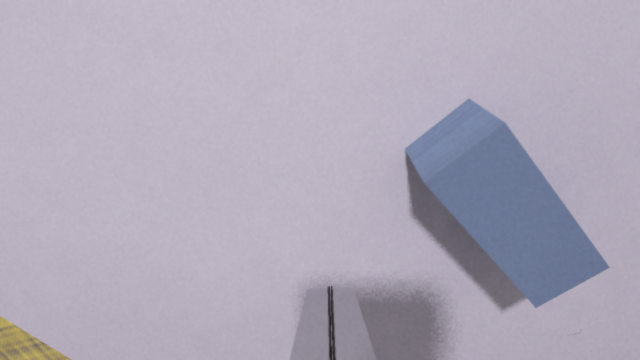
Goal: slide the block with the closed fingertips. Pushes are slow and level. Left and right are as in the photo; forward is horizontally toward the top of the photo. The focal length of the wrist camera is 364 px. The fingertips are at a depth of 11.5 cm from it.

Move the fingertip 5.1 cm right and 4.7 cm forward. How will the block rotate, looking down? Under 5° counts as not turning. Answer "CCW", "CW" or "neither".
CW

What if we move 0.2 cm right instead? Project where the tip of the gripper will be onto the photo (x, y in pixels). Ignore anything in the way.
(336, 293)
